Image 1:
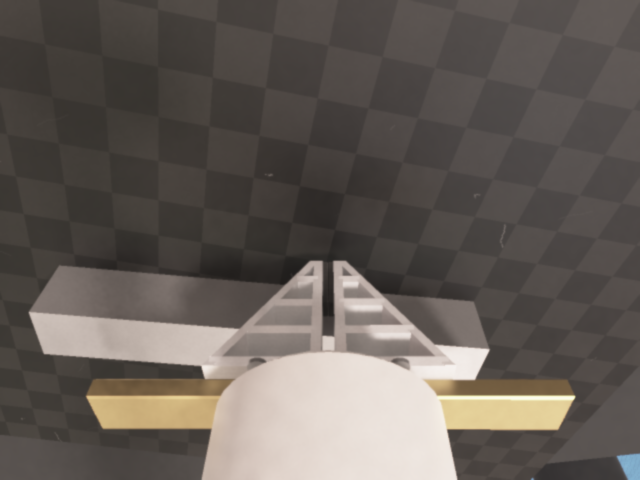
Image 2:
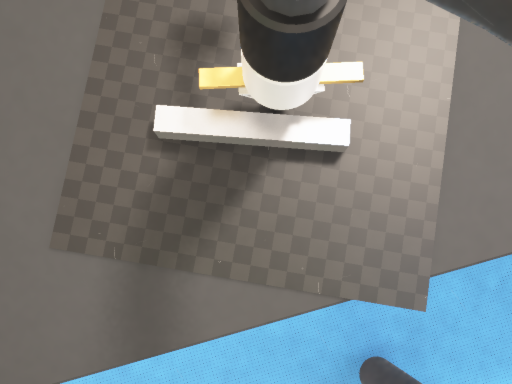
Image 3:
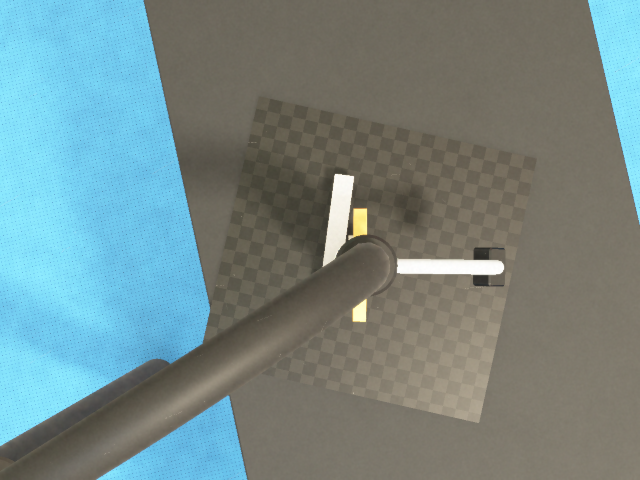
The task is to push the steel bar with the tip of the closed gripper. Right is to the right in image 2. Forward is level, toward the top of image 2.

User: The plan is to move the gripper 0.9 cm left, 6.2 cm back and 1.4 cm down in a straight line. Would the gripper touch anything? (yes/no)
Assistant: yes
